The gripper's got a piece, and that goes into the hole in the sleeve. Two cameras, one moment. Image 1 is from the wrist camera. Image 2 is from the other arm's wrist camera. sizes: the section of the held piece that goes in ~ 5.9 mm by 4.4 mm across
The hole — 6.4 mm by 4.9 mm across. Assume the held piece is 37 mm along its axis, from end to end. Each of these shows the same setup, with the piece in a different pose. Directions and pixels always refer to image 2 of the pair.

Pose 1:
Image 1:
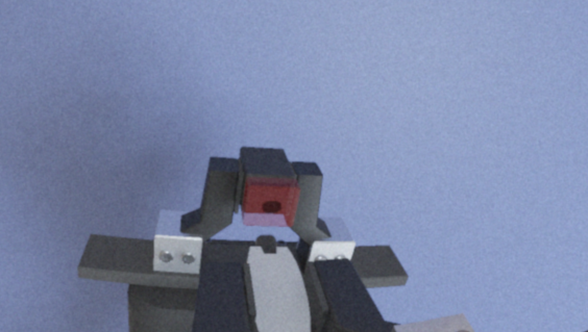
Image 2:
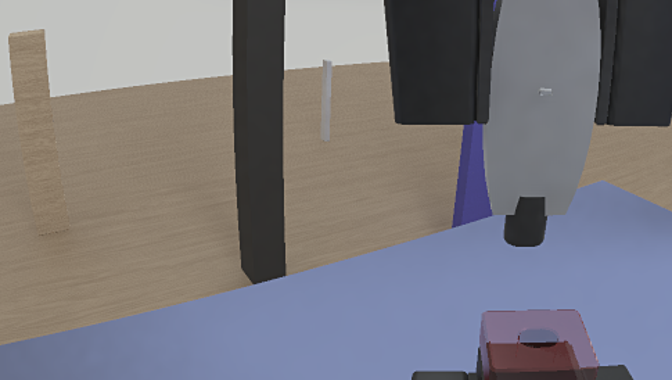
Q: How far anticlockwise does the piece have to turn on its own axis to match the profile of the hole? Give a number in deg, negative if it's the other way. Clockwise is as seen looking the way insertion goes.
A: -0.8
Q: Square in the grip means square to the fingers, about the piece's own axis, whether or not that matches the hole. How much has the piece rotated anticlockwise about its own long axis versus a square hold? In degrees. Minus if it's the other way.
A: -2.5
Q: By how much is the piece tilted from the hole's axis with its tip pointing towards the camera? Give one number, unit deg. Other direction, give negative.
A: -3.2
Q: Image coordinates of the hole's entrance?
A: (538,337)
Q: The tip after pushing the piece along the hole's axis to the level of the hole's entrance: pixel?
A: (511,336)

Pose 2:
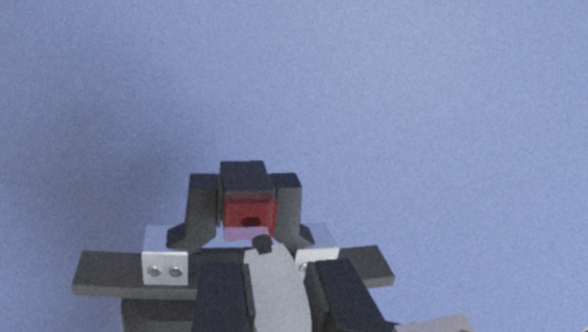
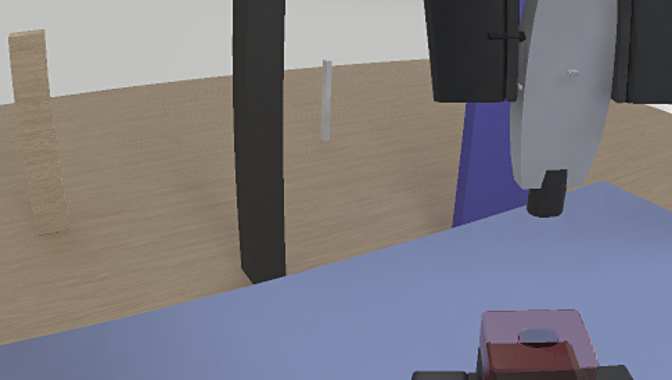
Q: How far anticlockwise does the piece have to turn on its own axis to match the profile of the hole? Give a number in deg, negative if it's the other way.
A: -12.3
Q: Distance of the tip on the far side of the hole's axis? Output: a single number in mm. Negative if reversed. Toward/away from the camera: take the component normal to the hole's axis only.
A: 7.6
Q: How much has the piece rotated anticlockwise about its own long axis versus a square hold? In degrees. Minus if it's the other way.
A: 12.2
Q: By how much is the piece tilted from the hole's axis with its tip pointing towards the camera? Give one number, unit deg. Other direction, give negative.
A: -1.5
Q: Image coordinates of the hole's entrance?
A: (538,337)
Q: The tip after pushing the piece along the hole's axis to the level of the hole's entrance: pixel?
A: (531,308)
